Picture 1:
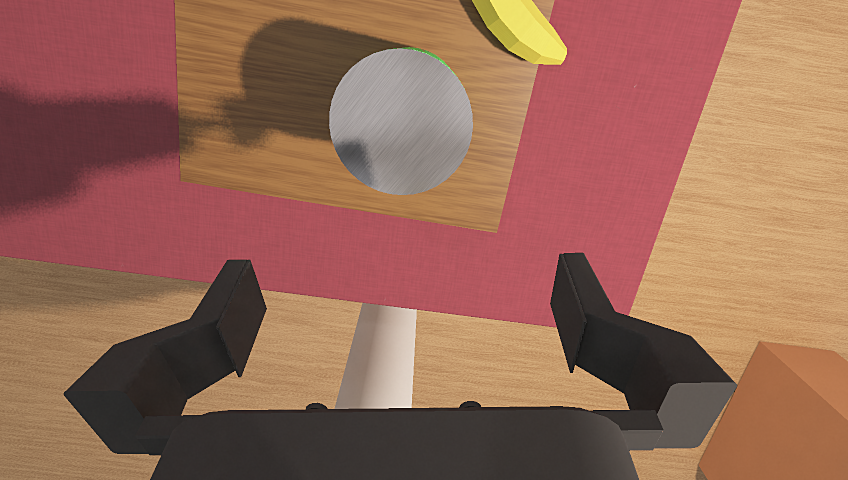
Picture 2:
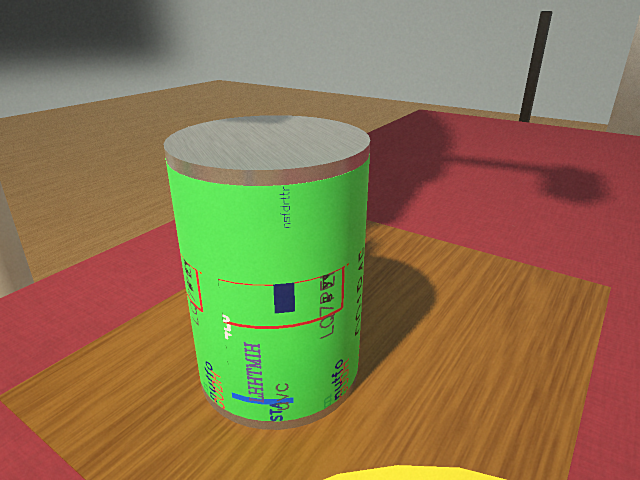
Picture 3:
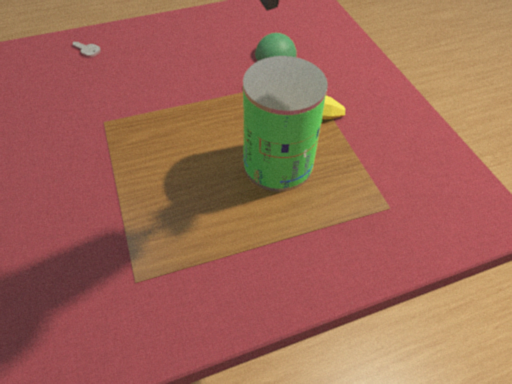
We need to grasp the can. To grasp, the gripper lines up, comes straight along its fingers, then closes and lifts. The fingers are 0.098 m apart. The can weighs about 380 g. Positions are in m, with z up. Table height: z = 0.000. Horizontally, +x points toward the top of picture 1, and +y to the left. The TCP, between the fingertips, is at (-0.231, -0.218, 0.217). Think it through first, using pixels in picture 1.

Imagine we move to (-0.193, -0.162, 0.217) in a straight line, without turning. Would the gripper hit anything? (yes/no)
Path of the gripper's tip: (405, 282) to (219, 169)
Height above the table: 0.217 m to 0.217 m
Nothing is in the way.
Answer: no
